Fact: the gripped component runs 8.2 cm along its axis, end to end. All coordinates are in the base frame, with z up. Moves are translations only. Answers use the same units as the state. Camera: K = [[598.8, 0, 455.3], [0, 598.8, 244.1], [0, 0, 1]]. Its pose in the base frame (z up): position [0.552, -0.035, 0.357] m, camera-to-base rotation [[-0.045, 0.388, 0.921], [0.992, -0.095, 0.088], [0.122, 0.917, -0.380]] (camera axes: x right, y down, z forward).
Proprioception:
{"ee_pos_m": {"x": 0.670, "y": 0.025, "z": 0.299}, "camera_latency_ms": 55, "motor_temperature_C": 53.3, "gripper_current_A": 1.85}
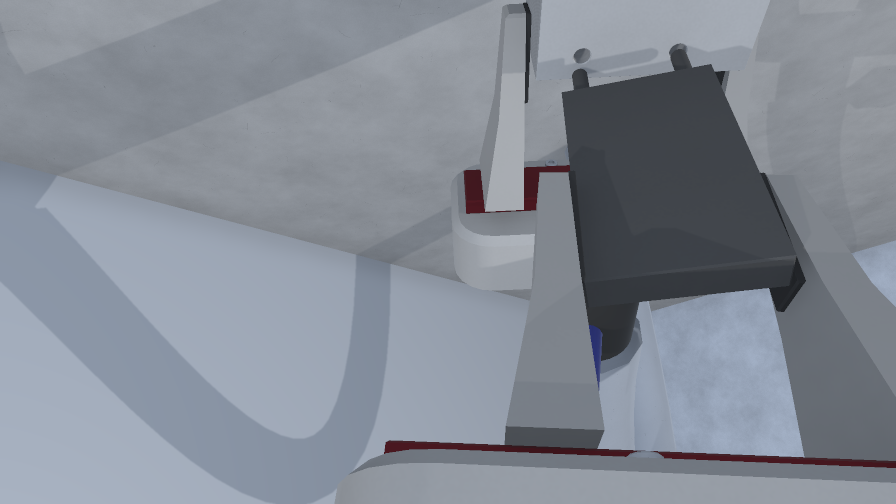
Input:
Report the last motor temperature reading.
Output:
53.3 C
